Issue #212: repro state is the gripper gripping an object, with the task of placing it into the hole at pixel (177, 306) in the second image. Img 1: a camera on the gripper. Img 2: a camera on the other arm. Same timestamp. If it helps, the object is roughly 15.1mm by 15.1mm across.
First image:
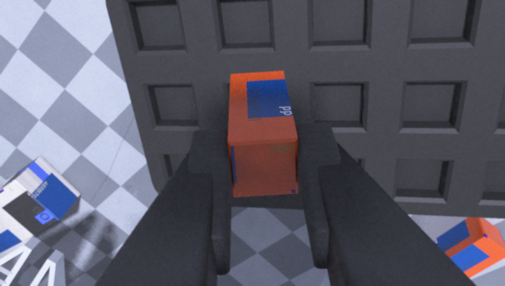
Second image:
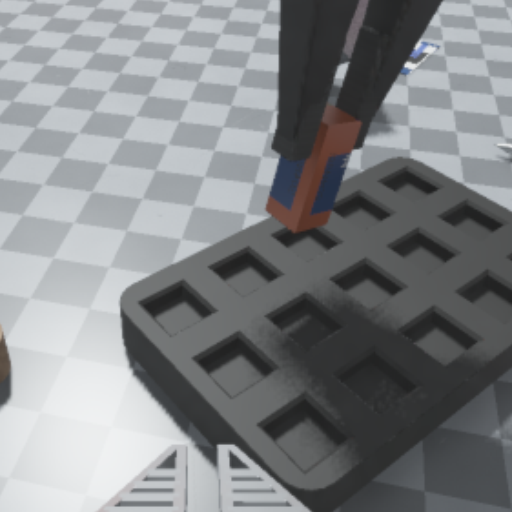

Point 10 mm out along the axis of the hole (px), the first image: [144, 37]
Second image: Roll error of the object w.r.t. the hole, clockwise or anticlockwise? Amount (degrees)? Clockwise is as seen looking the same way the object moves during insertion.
2 degrees clockwise
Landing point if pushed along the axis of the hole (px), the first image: [271, 59]
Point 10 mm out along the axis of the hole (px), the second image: [177, 286]
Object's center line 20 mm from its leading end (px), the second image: [311, 165]
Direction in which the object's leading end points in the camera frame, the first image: [-0.03, -0.53, 0.85]
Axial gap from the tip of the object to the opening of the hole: 28.3 mm
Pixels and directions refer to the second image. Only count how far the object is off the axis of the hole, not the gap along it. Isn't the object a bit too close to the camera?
No
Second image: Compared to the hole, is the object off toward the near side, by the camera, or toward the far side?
Toward the far side, 18.1 mm.
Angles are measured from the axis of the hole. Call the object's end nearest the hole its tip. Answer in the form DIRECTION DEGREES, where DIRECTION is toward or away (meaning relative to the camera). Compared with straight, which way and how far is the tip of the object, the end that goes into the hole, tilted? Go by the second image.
toward 8
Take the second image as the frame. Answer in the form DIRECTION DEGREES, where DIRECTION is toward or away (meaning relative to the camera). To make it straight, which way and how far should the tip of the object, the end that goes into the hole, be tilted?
away 8
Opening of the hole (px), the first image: [155, 27]
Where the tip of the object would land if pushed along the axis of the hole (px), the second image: [286, 280]
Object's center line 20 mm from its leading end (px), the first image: [261, 129]
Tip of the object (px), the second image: [295, 218]
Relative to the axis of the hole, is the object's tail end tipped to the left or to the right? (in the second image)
Right
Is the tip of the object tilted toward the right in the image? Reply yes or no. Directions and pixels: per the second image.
no
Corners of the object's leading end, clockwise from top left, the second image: [266, 211], [296, 204], [323, 225], [294, 233]
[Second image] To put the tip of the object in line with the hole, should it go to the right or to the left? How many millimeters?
38.1 mm left
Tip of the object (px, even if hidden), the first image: [258, 95]
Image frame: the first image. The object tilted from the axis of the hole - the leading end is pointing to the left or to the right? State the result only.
Left
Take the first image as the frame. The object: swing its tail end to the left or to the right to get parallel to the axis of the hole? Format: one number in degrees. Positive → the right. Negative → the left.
-11
